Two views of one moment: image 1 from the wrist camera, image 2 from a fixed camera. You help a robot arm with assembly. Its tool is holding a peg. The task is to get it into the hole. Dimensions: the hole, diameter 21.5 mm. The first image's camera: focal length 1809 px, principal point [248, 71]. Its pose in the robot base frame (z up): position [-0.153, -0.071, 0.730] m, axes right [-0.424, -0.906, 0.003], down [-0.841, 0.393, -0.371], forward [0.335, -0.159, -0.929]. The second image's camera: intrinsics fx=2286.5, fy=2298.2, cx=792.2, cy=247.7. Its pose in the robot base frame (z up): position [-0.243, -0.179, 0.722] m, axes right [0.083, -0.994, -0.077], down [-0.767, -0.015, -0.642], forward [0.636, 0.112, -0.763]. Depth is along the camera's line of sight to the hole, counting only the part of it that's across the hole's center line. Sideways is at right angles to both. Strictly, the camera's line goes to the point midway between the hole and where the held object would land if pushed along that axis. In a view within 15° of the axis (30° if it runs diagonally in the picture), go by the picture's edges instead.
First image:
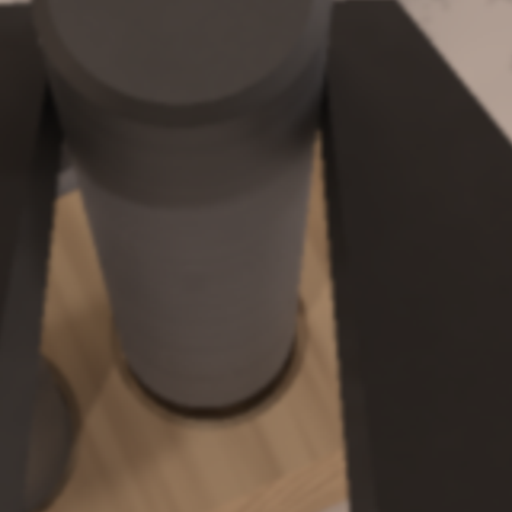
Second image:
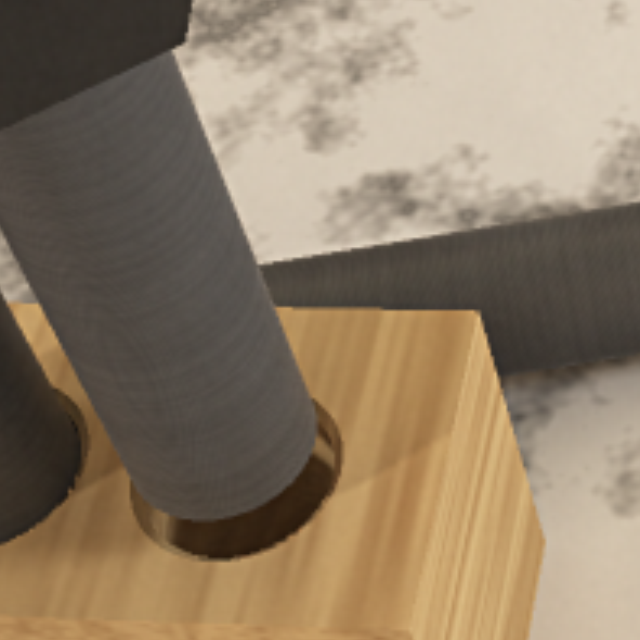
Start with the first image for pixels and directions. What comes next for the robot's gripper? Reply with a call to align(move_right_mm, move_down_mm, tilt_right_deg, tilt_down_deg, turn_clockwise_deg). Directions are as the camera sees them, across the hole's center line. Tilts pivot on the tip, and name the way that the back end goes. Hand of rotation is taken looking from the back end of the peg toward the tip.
align(0.2, 0.1, 0, 0, 0)
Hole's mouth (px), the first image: [209, 330]
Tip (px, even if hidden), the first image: [206, 321]
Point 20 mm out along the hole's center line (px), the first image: [205, 287]
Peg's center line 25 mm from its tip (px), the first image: [202, 263]
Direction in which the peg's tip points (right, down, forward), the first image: [0.00, 0.37, 0.93]
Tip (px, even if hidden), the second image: [225, 446]
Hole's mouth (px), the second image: [236, 470]
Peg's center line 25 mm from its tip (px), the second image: [160, 305]
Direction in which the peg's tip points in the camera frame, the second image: [0.08, 0.64, 0.76]
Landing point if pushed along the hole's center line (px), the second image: [235, 468]
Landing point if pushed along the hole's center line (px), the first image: [207, 329]
